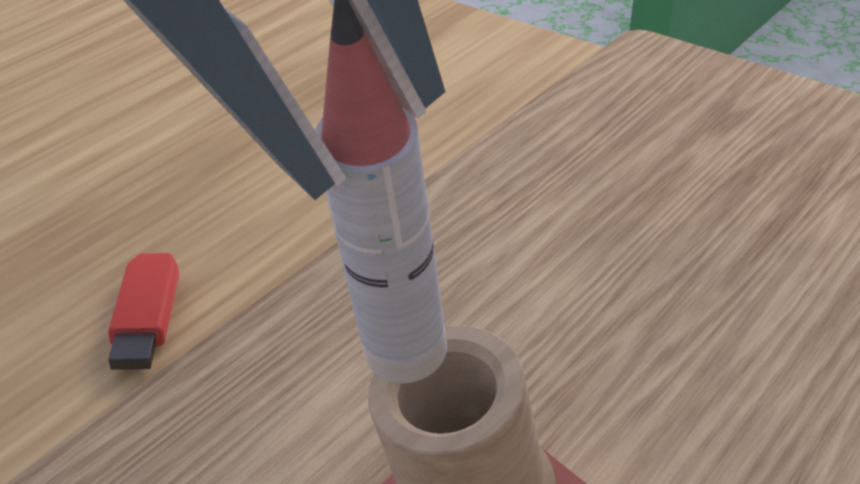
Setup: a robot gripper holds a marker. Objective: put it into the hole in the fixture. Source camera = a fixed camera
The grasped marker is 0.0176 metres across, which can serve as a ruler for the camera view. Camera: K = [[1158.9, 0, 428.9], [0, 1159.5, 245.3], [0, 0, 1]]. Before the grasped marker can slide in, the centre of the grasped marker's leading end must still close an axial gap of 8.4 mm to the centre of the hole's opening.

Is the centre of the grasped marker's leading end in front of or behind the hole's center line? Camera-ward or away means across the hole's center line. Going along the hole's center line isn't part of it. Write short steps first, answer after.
Leading end at (405, 350), hole at (445, 385)
Gap along the axis ≈ 8.4 mm
Pushed straight in, it lands at (413, 374)
Its miss has a component of 20.4 px away from the viewer
Scale that way ≈ 3.65 px/mm
Offset = 20.4 / 3.65 = 5.6 mm
Answer: behind
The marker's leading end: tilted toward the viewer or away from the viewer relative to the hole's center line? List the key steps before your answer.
If it were straight, the marker would be seen about 41° from end-on
It's seen about 34° from end-on
Its tail end leans 41 - 34 = 7° toward the viewer, so its leading end points away from the viewer
Answer: away
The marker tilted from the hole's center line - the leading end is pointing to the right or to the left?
left
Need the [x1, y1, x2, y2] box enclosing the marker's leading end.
[369, 320, 442, 381]
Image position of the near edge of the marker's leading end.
(414, 380)
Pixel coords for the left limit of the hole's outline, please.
(396, 401)
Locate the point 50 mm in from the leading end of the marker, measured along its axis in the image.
(376, 192)
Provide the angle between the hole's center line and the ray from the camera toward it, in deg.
38°
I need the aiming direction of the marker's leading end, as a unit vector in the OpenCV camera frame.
[0.09, 0.63, 0.77]
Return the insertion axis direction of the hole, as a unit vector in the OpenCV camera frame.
[0.19, 0.69, 0.70]
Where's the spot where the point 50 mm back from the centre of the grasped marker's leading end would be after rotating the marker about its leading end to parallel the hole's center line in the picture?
(350, 177)
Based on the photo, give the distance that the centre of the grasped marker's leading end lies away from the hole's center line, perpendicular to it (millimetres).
8.0 mm
